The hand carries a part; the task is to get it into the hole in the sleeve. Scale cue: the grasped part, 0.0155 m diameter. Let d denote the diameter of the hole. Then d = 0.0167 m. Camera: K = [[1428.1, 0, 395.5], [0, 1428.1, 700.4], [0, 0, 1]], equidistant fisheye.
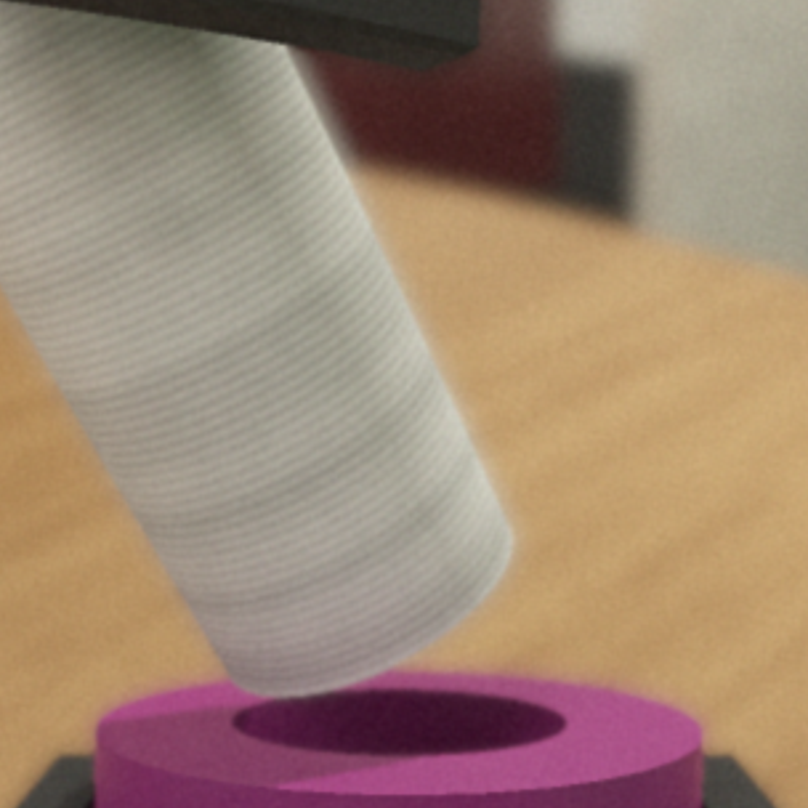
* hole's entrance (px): [399, 718]
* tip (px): [364, 593]
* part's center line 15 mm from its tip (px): [223, 323]
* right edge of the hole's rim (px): [565, 719]
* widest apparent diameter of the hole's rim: 334 px
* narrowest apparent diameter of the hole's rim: 67 px
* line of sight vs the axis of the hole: 79°
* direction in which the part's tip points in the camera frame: [0.40, 0.76, 0.51]
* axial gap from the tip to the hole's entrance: 6 mm
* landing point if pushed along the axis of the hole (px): [364, 723]
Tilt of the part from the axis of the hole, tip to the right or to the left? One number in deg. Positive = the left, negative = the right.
-24
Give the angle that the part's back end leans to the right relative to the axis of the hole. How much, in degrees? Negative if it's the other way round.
-24
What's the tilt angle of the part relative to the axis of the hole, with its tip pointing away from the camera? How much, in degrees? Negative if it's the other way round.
23
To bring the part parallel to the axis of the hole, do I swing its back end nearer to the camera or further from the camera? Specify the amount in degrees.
23° further
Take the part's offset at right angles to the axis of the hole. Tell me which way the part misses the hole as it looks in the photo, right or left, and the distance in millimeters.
Left, 2 millimeters
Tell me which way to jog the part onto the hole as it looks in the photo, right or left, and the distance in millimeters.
Right, 2 millimeters
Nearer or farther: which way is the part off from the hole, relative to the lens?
Nearer
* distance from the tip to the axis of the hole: 2 mm
